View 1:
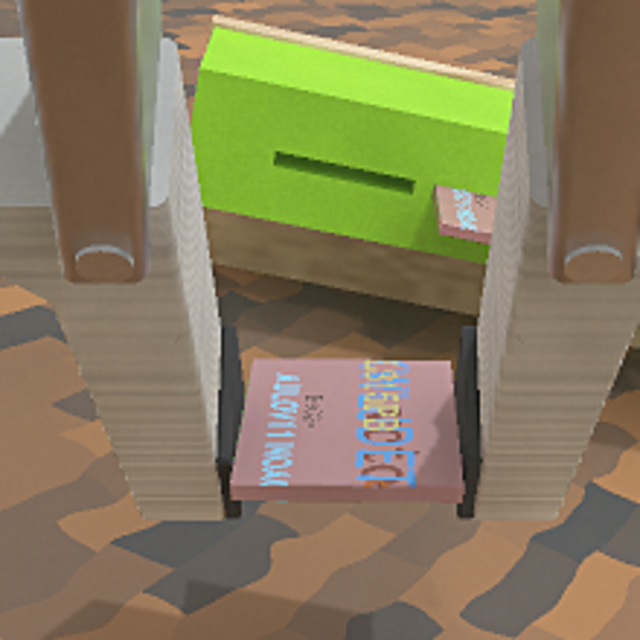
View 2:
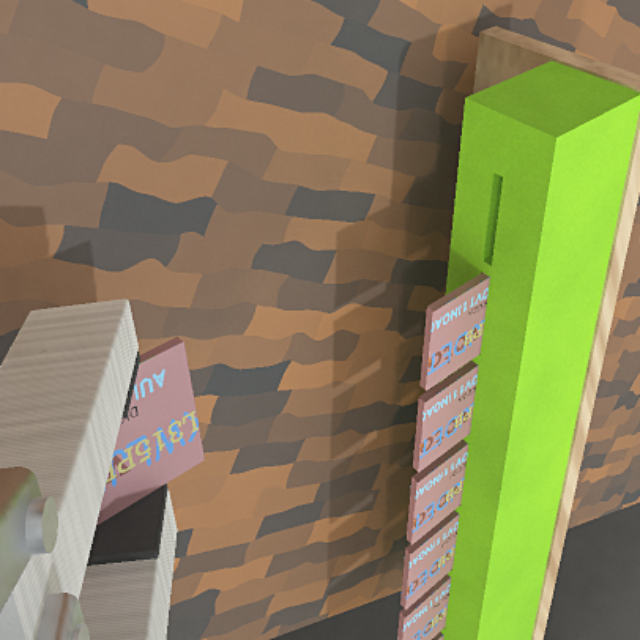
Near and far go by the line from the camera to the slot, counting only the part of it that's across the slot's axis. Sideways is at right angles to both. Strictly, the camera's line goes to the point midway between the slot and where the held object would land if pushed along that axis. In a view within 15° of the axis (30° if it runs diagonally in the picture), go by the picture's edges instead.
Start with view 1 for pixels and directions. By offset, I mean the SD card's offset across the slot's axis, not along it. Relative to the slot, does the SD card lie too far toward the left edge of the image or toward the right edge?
It lies too far toward the right edge.
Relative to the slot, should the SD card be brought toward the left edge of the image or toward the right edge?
It should be brought toward the left edge.
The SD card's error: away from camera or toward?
Toward the camera.
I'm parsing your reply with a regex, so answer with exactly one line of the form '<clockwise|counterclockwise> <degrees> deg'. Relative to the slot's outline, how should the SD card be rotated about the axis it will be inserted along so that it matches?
clockwise 12 deg
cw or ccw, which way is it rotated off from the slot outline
ccw
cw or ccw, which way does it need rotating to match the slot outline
cw
